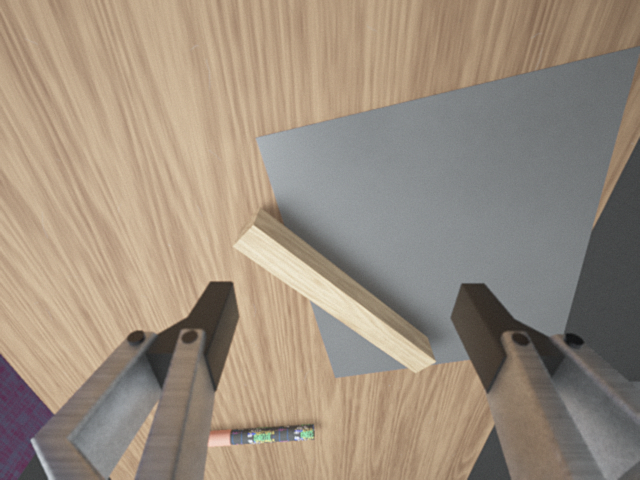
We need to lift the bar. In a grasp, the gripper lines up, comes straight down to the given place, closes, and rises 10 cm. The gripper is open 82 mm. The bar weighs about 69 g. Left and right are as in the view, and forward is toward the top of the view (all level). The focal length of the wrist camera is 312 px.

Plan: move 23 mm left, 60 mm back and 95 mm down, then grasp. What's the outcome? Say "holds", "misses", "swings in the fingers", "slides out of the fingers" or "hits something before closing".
holds

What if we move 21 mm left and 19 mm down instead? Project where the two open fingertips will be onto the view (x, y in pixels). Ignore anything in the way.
(196, 269) and (388, 270)

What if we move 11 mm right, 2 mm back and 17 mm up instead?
(258, 339) and (503, 341)

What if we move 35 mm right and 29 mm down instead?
(328, 256) and (509, 257)

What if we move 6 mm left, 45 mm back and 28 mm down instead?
(250, 326) and (405, 327)

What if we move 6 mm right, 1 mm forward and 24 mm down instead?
(261, 260) and (448, 262)

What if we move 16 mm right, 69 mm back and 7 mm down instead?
(290, 390) and (451, 391)

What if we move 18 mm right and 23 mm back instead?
(288, 341) and (486, 342)

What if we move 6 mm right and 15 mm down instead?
(259, 275) and (456, 276)
